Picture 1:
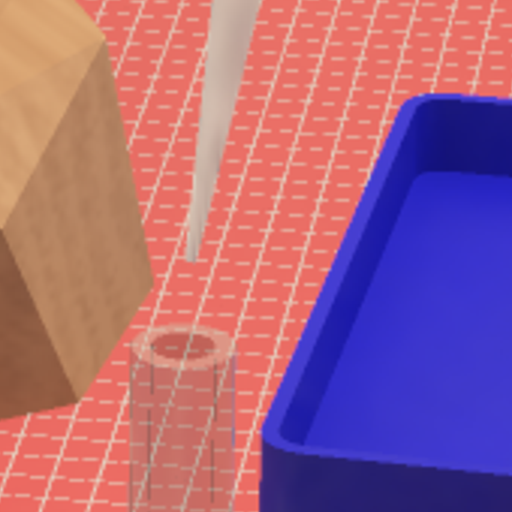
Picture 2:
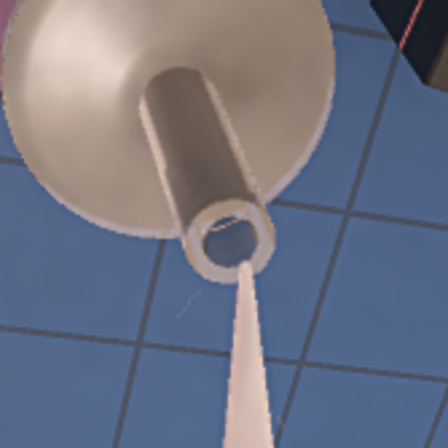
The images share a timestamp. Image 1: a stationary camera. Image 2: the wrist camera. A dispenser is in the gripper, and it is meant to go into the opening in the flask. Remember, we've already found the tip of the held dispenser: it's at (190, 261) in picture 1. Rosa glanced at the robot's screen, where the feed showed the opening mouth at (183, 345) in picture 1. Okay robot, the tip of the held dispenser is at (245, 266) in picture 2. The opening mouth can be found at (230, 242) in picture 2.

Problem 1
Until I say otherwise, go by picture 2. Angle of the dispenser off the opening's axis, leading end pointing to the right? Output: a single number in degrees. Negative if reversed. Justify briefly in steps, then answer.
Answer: Leading end at (245, 266)
20 mm back along its center line: (247, 395)
If it were straight, that would be at (283, 364)
The difference has a component of 44.2 px to the left
At about 9.86 px/mm, that's 44.2 / 9.86 = 4.5 mm
Its back end leans asin(4.5 / 20) = 13° that way, so its leading end points to the right
So: +13

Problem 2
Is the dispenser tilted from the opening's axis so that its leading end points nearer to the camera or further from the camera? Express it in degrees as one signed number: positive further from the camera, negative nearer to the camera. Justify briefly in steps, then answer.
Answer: Leading end at (245, 266)
20 mm back along its center line: (247, 395)
If it were straight, that would be at (283, 364)
The difference has a component of 19.6 px further from the camera
At about 8.11 px/mm, that's 19.6 / 8.11 = 2.4 mm
Its back end leans asin(2.4 / 20) = 7° that way, so its leading end points nearer to the camera
So: -7

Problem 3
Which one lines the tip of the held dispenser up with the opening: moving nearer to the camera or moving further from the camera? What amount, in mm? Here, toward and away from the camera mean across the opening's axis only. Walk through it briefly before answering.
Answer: Picture 2: leading end at (245, 266), opening at (230, 242)
Picture 1: leading end at (190, 261), opening at (183, 345)
Let g be the gap along the axis, d the offset away from picture 2's camera, and s the offset to the right in picture 2
s ≈ 0.7 mm
In picture 2 it looks 3.0 mm out along the axis: 0.5 g + 0.86 d = 3.0
In picture 1 it looks 8.5 mm out along the axis: 0.91 g + 0.38 d - 0.18 s = 8.5
Solving: g = 10.6 mm, d = -2.7 mm
So: 2.7 mm further
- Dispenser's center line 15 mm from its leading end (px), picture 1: (215, 116)
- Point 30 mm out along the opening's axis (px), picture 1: (187, 72)
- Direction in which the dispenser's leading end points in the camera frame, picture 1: [-0.16, 0.97, 0.17]
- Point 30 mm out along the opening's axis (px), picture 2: (283, 384)
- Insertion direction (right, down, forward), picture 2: [-0.21, -0.65, 0.73]
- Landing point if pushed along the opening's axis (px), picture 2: (228, 220)
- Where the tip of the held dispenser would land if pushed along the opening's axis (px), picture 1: (188, 357)

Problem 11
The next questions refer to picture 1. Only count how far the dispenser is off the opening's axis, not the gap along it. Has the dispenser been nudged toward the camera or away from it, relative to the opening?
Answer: Toward it
